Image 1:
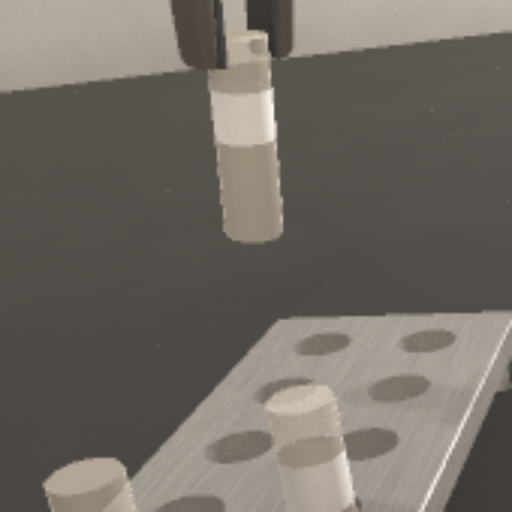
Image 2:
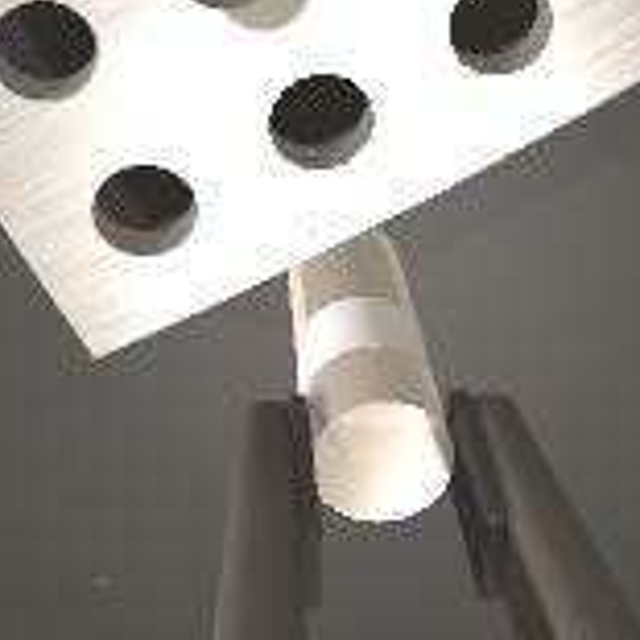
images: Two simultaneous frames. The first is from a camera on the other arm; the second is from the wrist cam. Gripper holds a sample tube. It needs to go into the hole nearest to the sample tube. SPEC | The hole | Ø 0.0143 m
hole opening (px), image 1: [284, 391]
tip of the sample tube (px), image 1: [254, 234]
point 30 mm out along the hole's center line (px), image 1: [258, 267]
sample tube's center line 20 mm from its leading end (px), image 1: [246, 144]
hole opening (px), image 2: [321, 122]
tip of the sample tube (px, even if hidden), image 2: [343, 267]
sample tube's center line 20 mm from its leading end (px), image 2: [359, 346]
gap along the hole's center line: 37.0 mm
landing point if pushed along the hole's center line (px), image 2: [309, 131]
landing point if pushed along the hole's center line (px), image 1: [286, 387]
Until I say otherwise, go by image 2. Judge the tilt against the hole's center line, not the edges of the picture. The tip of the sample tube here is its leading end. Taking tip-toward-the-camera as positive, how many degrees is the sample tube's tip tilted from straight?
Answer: -7 degrees
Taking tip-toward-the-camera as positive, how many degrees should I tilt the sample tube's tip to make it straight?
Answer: 7 degrees
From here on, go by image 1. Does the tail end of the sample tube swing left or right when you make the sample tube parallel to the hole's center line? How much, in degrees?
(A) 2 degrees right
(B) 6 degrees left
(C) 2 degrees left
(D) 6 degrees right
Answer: B
